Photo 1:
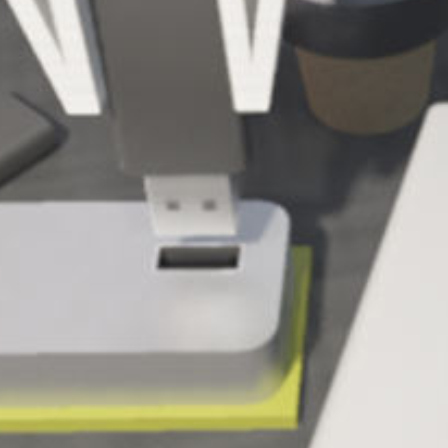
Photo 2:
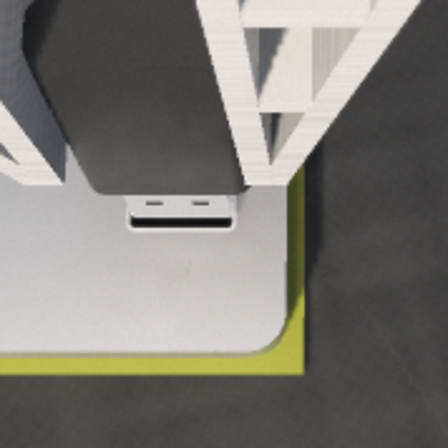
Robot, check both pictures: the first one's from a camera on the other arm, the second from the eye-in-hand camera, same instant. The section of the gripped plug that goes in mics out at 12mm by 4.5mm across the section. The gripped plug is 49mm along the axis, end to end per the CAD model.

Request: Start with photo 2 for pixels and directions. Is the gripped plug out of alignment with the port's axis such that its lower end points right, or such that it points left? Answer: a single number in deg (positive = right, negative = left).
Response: 1

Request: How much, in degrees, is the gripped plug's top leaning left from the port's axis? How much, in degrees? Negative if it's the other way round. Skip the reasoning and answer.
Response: 1

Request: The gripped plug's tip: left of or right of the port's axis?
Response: right

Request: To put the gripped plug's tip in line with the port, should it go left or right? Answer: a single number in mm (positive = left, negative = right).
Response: 1

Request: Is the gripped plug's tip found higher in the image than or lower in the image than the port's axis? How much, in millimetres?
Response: 0 mm

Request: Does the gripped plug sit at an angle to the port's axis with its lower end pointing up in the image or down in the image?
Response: down

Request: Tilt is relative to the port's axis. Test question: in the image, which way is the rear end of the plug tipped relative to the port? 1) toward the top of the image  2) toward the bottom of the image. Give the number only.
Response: 1

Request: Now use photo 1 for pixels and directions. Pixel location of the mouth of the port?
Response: x=198, y=257

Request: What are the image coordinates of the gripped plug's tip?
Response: x=198, y=227

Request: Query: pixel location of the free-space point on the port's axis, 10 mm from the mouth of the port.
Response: x=190, y=212

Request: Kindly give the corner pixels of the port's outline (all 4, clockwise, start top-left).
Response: x=159, y=245, x=242, y=245, x=238, y=270, x=154, y=270

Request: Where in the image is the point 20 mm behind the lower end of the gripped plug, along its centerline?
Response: x=180, y=115

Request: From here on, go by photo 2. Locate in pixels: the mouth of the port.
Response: x=181, y=207

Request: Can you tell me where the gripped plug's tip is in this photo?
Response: x=183, y=199

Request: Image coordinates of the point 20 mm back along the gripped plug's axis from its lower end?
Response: x=163, y=142

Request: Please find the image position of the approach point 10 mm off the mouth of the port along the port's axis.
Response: x=173, y=195

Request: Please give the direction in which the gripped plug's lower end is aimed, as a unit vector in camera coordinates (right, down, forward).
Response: [0.00, 0.33, 0.94]

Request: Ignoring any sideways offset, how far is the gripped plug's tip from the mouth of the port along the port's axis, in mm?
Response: 7 mm

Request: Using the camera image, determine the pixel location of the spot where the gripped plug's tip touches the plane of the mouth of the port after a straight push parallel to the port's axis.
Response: x=188, y=208

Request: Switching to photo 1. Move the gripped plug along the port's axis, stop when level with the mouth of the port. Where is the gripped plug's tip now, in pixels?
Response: x=204, y=258

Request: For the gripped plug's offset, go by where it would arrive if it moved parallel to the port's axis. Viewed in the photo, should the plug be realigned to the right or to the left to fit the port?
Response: Left

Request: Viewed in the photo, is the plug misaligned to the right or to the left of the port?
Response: Right
